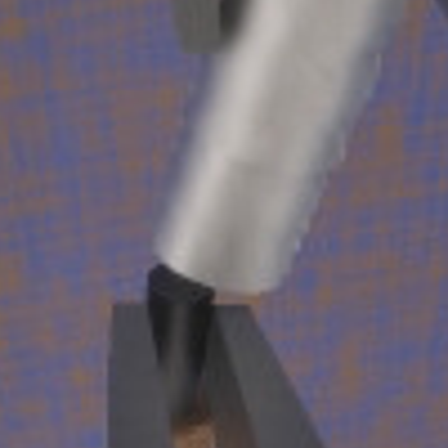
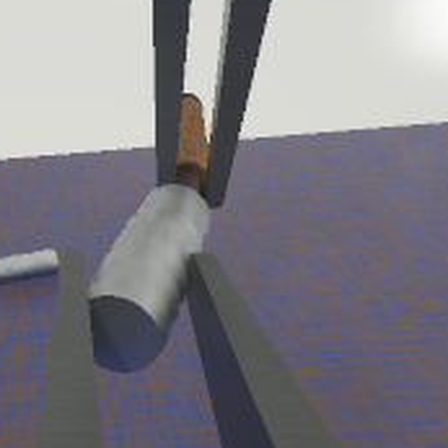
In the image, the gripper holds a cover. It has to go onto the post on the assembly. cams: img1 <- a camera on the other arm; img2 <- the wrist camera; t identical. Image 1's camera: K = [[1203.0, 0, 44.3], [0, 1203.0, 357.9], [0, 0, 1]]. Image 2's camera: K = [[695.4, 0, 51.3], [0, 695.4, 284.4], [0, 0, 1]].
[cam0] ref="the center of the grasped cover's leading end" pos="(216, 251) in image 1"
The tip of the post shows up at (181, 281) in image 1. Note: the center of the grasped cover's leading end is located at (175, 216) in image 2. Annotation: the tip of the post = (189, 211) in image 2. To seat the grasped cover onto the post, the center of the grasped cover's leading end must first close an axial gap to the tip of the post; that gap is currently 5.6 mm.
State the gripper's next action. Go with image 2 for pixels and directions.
Swing the cover's back end 12° right and 3° closer to the camera, pivoting on its leading end. Move the cover 4.0 mm right and 0.9 mm farther from the camera. Then push it straight on.
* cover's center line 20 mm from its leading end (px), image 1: (265, 120)
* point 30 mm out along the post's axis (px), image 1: (205, 87)
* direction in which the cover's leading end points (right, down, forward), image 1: [-0.23, 0.77, 0.59]
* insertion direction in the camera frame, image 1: [-0.02, 0.75, 0.66]
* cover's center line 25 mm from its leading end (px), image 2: (155, 256)
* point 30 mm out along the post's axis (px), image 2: (191, 254)
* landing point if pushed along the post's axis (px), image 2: (175, 209)
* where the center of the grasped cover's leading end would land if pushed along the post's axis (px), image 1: (211, 283)

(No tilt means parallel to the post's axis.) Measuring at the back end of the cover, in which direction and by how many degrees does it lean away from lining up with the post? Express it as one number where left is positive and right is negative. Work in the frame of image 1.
-11°

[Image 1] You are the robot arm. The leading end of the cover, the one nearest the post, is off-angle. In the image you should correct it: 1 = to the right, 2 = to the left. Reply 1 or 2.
1
